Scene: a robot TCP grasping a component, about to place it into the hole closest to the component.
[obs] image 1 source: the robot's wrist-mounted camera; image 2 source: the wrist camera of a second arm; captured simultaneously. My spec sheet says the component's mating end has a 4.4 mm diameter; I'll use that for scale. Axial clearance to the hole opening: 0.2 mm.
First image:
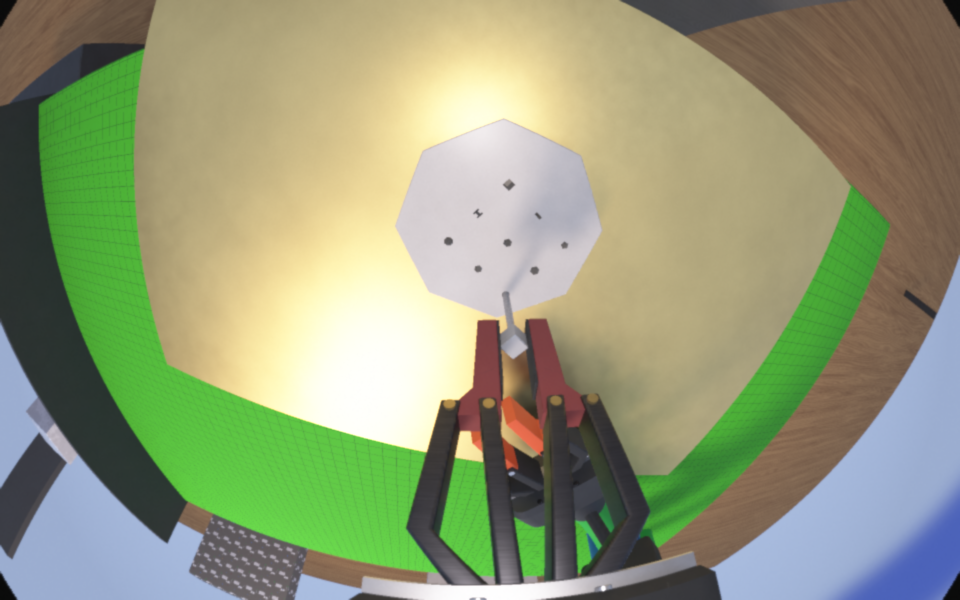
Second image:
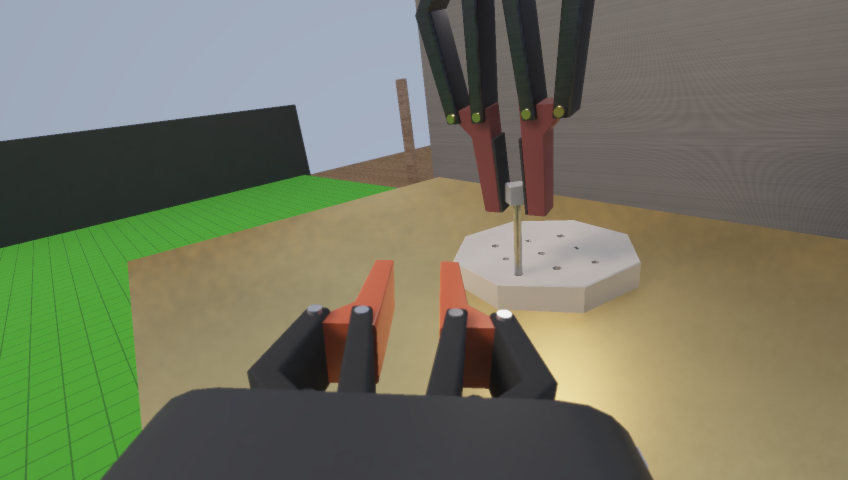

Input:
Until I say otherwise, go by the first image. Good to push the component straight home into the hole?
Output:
Yes. It's lined up and straight, so slide it straight in.
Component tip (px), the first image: (505, 295)
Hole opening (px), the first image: (505, 294)
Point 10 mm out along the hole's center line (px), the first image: (506, 302)
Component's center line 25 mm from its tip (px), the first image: (509, 316)
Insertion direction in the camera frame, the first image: [0.00, -0.48, 0.88]
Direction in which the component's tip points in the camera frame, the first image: [-0.01, -0.48, 0.88]
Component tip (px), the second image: (518, 273)
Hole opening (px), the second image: (518, 274)
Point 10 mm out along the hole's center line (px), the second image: (518, 258)
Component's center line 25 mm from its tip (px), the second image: (517, 233)
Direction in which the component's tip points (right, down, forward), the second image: [0.11, 0.92, 0.38]
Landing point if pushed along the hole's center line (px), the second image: (518, 274)
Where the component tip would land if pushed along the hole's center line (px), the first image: (505, 294)
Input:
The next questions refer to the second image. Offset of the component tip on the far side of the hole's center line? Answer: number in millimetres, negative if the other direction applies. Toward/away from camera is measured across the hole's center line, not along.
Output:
0.0
